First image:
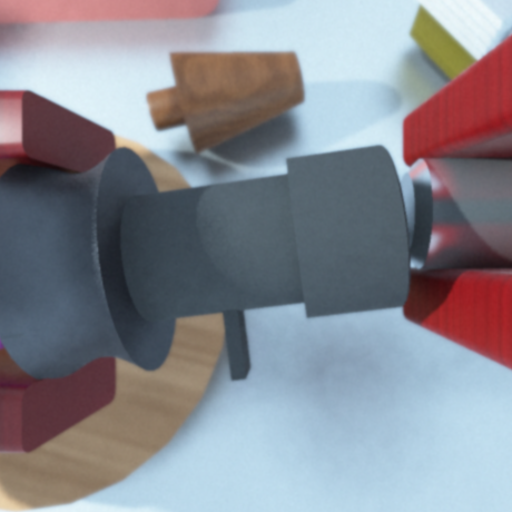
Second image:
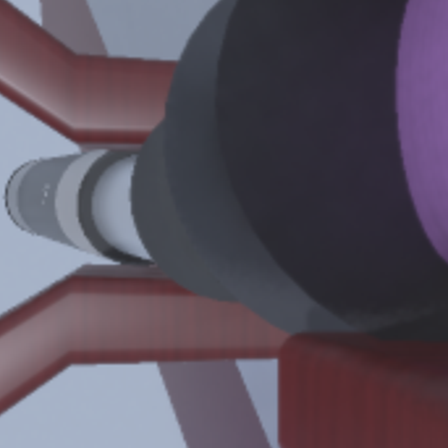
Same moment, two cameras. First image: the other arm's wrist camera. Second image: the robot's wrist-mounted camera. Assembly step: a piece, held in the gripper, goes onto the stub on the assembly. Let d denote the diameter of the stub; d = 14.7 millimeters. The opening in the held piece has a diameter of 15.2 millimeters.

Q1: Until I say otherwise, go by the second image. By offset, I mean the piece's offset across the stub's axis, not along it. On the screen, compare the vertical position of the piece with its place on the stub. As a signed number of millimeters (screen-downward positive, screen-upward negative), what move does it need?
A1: +1.6 mm
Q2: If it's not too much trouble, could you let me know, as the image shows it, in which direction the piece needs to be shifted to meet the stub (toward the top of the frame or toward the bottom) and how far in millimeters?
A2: Toward the bottom of the frame, 1.6 mm
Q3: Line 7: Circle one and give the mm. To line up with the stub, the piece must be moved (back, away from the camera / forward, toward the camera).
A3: Back, away from the camera, 1.5 mm
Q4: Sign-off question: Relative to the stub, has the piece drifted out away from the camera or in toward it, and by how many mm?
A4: In toward the camera, 1.5 mm
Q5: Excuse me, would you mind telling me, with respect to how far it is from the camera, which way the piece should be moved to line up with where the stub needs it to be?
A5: Farther from the camera
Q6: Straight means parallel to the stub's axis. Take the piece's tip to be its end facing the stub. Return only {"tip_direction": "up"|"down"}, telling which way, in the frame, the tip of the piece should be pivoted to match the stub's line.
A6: {"tip_direction": "up"}
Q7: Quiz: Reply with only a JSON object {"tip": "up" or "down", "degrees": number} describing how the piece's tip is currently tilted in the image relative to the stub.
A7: {"tip": "down", "degrees": 7}
